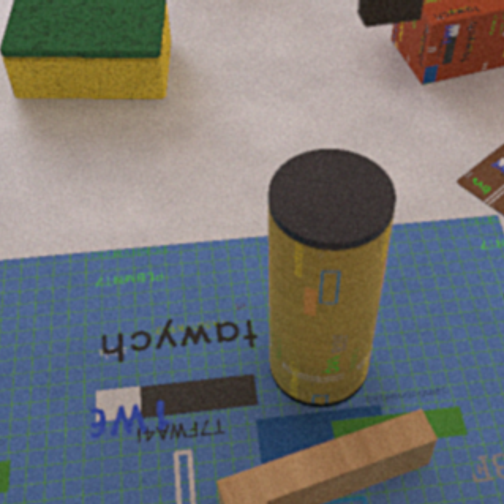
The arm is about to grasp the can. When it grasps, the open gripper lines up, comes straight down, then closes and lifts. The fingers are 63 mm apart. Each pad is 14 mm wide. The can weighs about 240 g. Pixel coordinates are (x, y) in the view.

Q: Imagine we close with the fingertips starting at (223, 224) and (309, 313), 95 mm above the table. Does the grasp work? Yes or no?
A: No
